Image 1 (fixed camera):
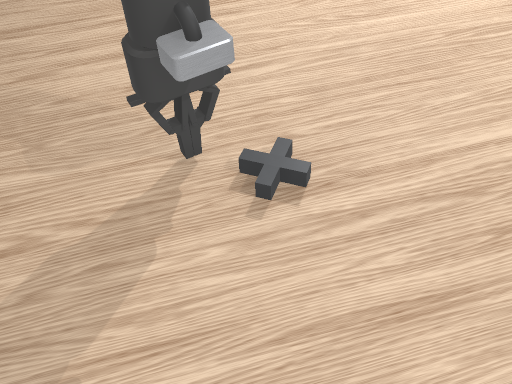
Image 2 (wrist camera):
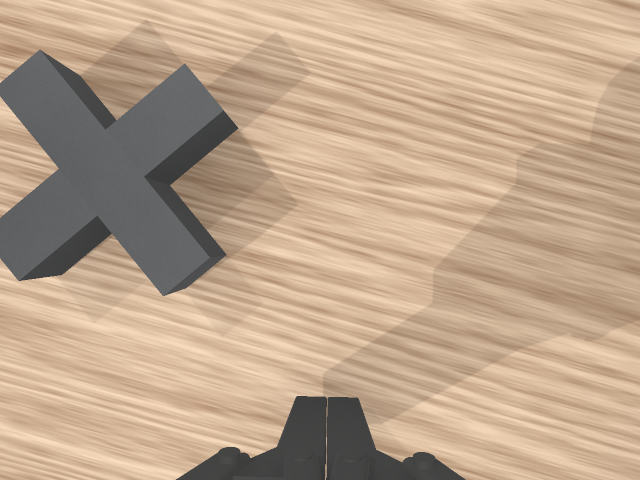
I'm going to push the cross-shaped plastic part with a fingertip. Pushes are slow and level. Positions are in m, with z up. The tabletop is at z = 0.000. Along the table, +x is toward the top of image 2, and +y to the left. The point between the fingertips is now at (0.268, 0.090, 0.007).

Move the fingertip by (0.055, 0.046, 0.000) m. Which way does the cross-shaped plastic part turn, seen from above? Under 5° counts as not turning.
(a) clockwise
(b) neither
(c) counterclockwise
b

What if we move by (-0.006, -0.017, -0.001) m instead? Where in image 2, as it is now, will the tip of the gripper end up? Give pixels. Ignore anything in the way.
(381, 442)

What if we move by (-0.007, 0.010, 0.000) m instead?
(293, 445)
